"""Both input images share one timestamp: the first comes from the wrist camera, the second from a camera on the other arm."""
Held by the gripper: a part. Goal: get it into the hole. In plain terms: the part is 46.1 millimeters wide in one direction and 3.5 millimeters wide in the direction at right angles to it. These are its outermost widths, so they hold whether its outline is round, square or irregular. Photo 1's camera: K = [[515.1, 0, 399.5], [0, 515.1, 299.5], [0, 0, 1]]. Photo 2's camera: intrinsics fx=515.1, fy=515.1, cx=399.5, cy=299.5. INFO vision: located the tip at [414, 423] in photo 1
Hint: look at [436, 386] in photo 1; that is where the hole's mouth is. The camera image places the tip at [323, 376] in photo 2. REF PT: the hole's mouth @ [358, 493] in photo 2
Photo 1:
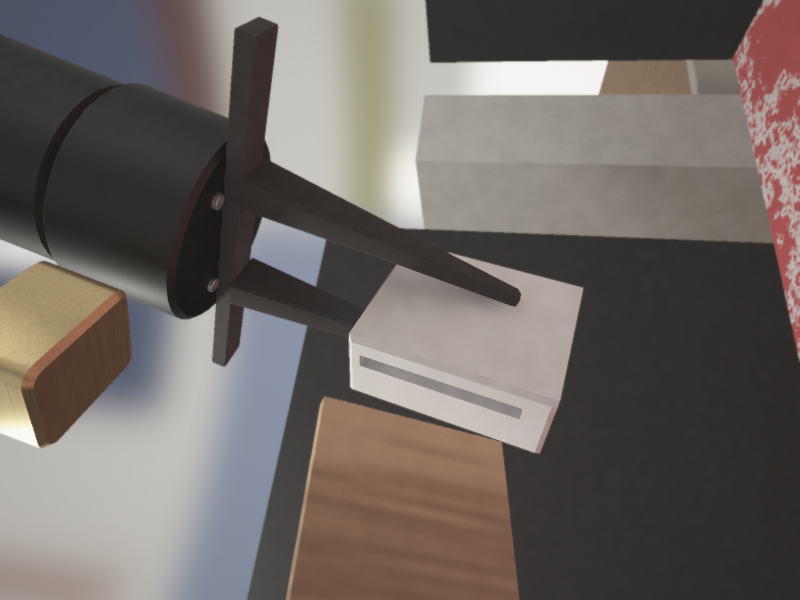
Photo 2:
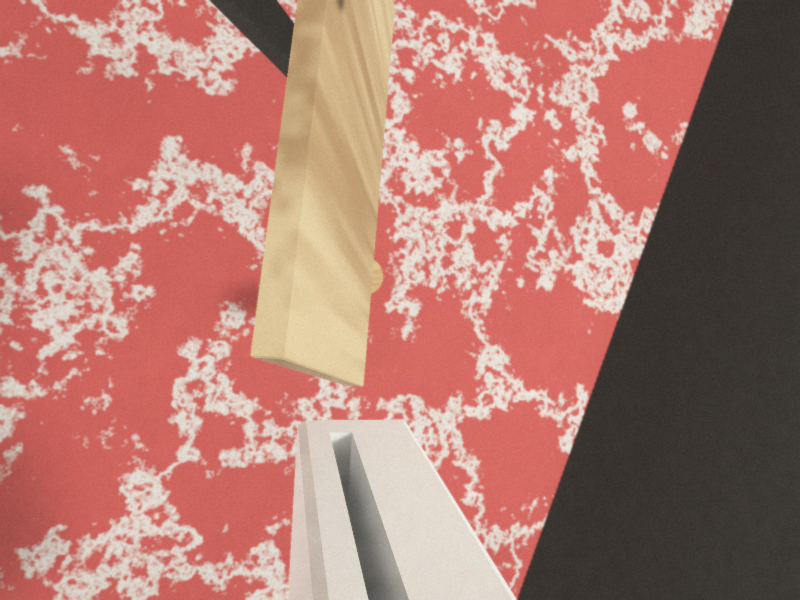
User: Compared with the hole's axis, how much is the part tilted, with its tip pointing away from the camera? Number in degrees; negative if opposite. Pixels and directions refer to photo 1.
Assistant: 0
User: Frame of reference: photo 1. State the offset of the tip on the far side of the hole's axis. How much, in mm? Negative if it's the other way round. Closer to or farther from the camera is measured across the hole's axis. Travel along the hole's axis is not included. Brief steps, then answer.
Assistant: Photo 1: tip at [414, 423], hole at [436, 386]
Photo 2: tip at [323, 376], hole at [358, 493]
Let g be the gap along the axis, d the offset away from photo 1's camera, and s the offset to the right in photo 1
s ≈ -1.4 mm
In photo 1 it looks 10.4 mm out along the axis: 0.78 g + 0.63 d = 10.4
In photo 2 it looks -6.2 mm across the axis (right is positive): 1.0 d + 0.01 s = -6.2
Solving: g = 18.3 mm, d = -6.2 mm
=> -6.2
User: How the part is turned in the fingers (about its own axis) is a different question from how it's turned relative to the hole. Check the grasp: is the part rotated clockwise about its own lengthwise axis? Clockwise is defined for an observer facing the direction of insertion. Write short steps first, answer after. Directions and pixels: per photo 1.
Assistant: Across its tip, its midline runs from [322, 399] to [498, 444]
Square in the fingers, that would run from [319, 418] to [509, 427]
So it's rolled about 20° clockwise
=> yes
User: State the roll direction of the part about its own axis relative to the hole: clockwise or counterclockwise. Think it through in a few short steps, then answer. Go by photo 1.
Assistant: Across its tip, its midline runs from [322, 399] to [498, 444]
Matched to the hole, that would run from [319, 418] to [509, 427]
So it's rolled about 20° clockwise
=> clockwise
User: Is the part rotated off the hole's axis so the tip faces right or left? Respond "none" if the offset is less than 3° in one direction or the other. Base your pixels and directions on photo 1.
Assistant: left
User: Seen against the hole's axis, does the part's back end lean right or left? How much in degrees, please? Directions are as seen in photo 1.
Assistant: 20° right
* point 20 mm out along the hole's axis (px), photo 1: [410, 443]
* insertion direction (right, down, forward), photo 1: [0.37, -0.59, 0.71]
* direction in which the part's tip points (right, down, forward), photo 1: [0.04, -0.70, 0.71]
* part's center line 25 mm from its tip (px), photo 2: [339, 213]
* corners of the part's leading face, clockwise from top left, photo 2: [250, 357], [283, 359], [363, 386], [344, 385]
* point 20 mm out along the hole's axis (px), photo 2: [367, 366]
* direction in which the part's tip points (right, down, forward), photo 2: [-0.07, 0.97, -0.22]
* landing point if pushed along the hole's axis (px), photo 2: [316, 496]
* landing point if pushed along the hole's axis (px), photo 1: [438, 370]
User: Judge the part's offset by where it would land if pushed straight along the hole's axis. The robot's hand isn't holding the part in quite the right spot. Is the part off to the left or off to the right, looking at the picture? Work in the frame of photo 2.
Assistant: It's off to the left.
